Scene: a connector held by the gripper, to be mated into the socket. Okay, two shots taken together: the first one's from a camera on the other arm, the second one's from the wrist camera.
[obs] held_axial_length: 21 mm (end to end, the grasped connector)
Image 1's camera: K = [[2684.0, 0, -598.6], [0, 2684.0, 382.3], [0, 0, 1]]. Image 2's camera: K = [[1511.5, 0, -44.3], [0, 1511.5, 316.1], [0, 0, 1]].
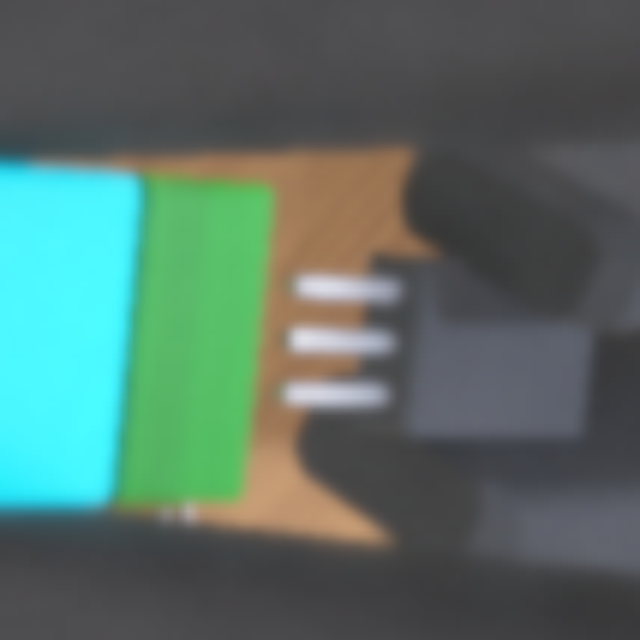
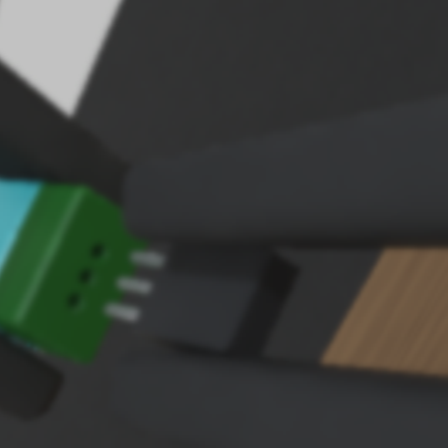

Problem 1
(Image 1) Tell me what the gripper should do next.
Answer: It's lined up and straight, so push it straight in.

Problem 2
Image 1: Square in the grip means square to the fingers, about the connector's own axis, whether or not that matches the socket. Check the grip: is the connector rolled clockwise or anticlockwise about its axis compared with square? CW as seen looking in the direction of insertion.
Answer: clockwise
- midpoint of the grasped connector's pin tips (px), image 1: (285, 339)
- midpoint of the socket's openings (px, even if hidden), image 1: (185, 335)
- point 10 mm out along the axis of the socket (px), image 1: (332, 340)
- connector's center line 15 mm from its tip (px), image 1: (490, 346)
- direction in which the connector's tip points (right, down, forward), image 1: [-0.85, -0.02, -0.52]
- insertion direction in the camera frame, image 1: [-0.85, -0.01, -0.52]
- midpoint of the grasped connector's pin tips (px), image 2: (123, 283)
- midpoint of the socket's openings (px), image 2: (87, 277)
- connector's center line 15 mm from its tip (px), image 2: (219, 301)
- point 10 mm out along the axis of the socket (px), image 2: (144, 287)
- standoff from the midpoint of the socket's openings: 0.66 cm
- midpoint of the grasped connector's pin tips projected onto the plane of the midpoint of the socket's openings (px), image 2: (86, 276)
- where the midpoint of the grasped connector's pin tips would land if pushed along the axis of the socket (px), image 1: (187, 335)
